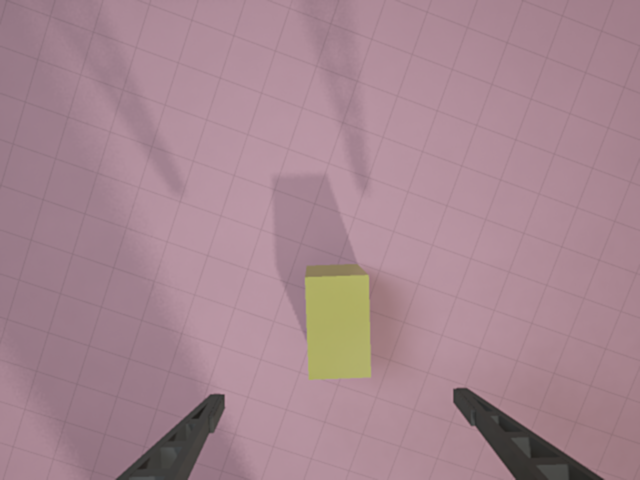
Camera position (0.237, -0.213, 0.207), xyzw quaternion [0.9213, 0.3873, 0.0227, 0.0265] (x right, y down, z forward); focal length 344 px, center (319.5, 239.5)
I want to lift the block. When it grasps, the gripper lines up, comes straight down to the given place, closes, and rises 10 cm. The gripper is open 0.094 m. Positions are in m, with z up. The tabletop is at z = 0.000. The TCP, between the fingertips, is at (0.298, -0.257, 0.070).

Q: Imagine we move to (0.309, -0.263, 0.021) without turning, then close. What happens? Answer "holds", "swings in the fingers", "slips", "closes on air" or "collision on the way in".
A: closes on air
